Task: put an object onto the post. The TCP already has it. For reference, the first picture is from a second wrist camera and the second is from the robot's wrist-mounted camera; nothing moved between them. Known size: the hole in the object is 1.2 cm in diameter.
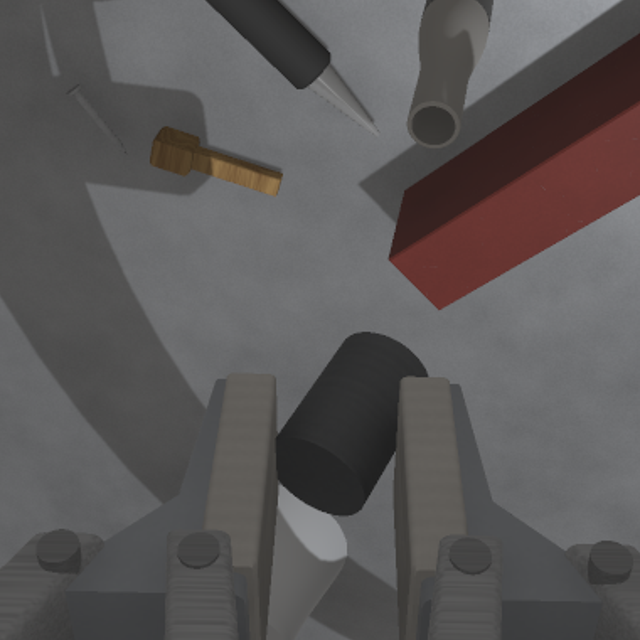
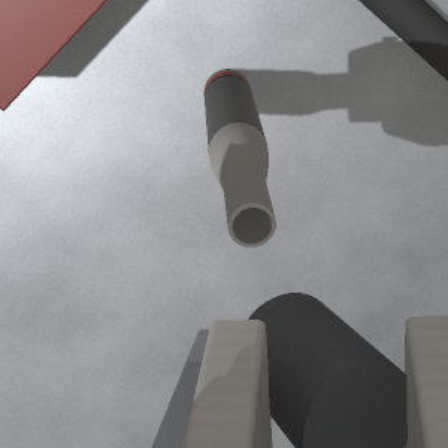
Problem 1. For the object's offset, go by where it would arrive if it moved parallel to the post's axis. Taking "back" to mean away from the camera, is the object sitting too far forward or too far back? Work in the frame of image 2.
too far forward
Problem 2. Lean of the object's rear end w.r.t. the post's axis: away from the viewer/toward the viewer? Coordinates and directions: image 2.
Toward
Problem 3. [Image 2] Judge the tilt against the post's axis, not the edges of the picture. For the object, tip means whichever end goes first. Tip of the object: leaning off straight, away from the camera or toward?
Away
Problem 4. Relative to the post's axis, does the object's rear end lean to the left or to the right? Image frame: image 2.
Right
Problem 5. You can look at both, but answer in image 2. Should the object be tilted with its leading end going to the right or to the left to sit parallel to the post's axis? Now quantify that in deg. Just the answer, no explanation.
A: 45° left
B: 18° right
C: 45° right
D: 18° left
B
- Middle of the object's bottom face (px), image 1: (385, 369)
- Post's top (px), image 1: (433, 125)
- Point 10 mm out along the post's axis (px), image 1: (427, 152)
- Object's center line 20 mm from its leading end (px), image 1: (322, 467)
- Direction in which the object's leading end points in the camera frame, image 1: [0.46, -0.59, 0.67]
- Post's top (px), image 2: (252, 225)
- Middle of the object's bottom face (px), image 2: (285, 343)
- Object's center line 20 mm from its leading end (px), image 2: (354, 415)
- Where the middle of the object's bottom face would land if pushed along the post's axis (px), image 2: (252, 184)
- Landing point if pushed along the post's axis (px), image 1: (427, 167)
